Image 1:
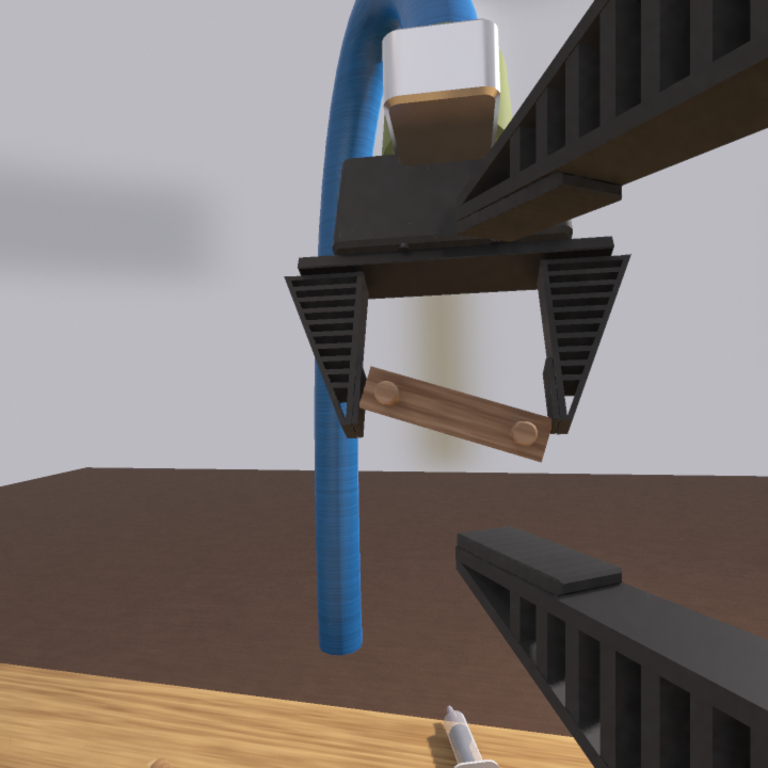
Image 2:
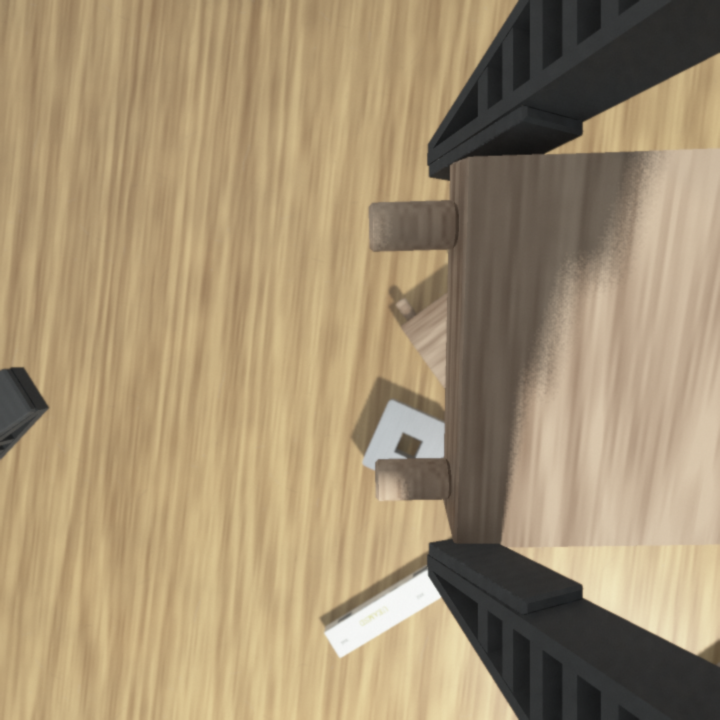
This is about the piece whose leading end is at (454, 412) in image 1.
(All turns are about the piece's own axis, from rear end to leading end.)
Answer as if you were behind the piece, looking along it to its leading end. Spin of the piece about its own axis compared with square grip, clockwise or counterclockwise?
Counterclockwise

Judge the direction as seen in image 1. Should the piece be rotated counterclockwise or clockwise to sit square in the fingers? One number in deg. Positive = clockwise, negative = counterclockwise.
-18.0

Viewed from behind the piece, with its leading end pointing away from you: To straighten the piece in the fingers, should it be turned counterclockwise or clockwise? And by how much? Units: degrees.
18.0° clockwise

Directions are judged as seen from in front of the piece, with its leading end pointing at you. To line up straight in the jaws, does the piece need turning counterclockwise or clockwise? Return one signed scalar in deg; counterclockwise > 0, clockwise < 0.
18.0
